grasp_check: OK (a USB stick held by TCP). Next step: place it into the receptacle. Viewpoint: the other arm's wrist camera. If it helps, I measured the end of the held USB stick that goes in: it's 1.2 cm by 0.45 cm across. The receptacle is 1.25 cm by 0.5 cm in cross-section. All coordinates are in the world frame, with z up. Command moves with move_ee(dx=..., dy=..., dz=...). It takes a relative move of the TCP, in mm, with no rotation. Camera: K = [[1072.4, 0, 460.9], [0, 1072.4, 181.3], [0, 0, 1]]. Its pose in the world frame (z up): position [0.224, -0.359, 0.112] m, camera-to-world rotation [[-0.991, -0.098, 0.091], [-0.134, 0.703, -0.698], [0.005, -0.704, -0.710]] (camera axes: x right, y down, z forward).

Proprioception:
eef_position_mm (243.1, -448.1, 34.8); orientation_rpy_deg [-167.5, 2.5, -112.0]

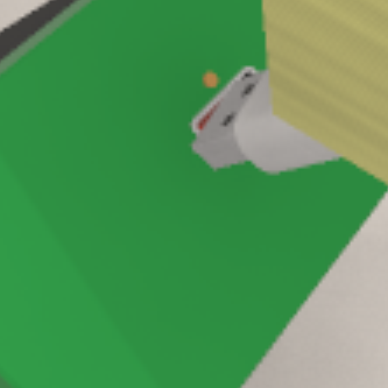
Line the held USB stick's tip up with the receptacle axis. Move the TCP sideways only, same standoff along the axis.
move_ee(dx=-1.5, dy=-3.8, dz=-0.3)
